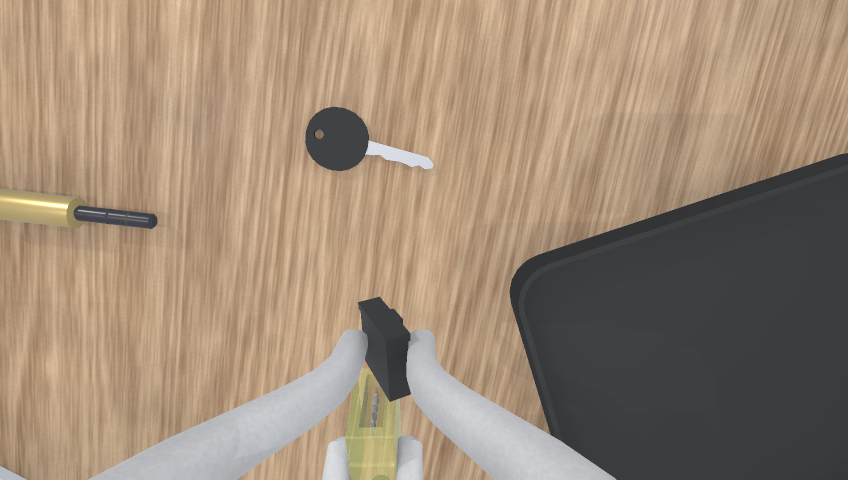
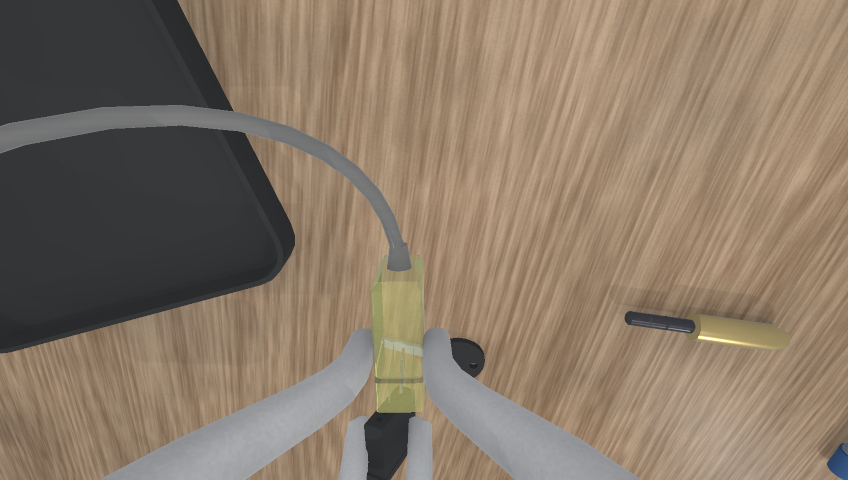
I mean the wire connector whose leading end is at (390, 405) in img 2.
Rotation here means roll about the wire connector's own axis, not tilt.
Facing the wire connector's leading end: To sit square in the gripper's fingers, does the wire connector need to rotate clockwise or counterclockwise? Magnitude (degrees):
Counterclockwise, 26°
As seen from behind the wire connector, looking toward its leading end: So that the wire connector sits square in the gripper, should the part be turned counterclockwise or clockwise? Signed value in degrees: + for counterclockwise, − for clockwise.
-26
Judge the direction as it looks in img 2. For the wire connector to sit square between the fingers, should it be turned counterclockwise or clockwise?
Counterclockwise
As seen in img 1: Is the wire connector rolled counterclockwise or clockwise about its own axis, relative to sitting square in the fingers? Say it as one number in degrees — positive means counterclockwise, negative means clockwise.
26
